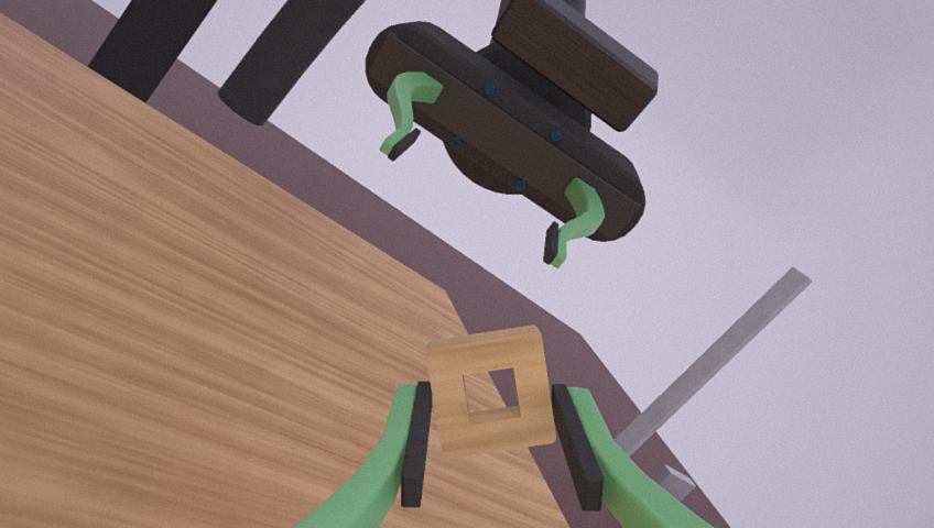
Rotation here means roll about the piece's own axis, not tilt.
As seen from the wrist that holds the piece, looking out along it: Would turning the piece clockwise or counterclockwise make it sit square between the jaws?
Clockwise
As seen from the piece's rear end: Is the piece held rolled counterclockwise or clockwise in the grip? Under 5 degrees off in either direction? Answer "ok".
Counterclockwise
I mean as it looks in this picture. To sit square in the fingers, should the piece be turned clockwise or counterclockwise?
Clockwise
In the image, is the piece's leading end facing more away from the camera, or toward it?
Away
